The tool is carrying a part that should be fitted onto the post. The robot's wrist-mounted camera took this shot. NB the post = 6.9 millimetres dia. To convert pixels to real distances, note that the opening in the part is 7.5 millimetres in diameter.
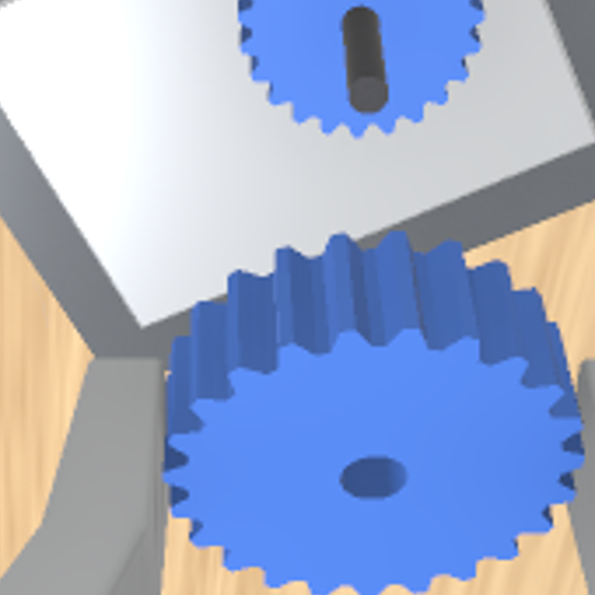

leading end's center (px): (364, 381)
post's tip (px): (368, 95)
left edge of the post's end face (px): (348, 97)
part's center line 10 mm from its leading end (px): (370, 445)
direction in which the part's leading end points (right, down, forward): [-0.03, -0.71, 0.70]
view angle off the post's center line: 24°
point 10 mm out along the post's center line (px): (371, 120)
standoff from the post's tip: 87 mm
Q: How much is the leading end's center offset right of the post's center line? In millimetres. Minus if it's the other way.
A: -4
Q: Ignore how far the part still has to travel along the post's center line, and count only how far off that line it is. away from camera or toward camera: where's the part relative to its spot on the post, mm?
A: toward camera, 3 mm
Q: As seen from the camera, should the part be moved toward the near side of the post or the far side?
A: far
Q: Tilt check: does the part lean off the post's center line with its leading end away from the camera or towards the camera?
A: towards
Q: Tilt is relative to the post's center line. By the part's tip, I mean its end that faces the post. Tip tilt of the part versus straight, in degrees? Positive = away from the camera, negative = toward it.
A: -12°
